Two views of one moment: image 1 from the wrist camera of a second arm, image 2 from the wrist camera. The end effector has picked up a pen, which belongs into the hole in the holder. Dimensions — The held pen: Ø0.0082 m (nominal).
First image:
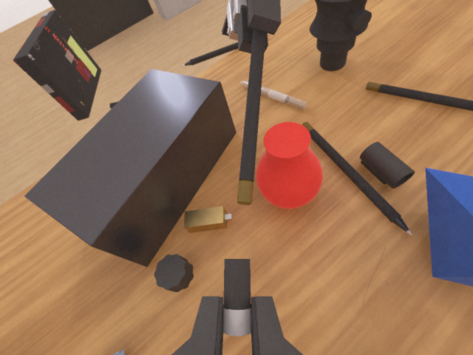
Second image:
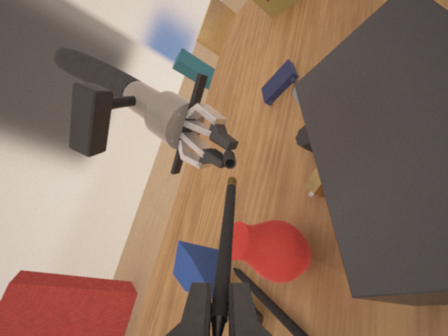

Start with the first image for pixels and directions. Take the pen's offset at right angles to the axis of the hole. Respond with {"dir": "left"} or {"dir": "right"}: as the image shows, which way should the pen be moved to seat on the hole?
{"dir": "left"}
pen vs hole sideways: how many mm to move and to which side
3.8 mm, left
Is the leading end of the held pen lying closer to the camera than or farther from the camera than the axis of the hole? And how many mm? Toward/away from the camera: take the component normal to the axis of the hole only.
farther, 1.4 mm
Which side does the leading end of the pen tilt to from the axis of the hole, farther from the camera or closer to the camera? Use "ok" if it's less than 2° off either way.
farther
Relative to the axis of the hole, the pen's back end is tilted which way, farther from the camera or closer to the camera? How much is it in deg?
closer, 6°
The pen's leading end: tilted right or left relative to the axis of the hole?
left
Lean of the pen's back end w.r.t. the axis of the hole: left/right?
right
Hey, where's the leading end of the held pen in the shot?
(244, 204)
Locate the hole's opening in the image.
(237, 258)
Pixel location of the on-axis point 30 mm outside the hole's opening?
(237, 199)
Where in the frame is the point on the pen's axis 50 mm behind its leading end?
(251, 119)
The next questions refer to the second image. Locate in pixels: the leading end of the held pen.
(232, 180)
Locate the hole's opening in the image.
(230, 163)
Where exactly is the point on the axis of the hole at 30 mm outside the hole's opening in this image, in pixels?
(232, 177)
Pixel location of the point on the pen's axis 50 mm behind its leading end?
(228, 217)
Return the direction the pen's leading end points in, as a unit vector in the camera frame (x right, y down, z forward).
[0.08, -0.48, 0.87]
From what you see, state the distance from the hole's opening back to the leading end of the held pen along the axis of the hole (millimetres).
27.7 mm
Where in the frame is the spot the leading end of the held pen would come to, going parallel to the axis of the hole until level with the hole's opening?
(230, 166)
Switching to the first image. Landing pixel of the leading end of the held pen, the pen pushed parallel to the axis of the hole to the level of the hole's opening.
(244, 258)
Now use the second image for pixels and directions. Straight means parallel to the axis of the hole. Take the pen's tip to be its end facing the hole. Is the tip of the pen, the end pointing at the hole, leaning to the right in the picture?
Yes
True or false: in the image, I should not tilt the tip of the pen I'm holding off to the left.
False
